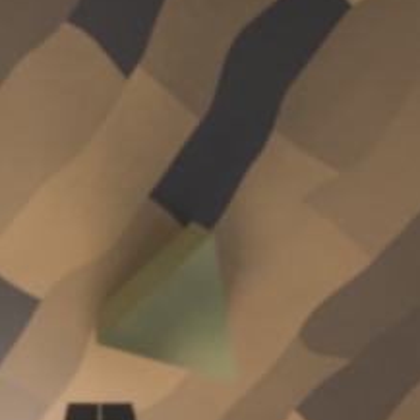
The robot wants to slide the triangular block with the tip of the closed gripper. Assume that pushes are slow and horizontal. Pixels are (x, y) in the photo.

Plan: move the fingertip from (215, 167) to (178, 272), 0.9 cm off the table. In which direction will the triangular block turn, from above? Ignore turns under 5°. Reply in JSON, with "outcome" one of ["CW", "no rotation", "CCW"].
{"outcome": "no rotation"}
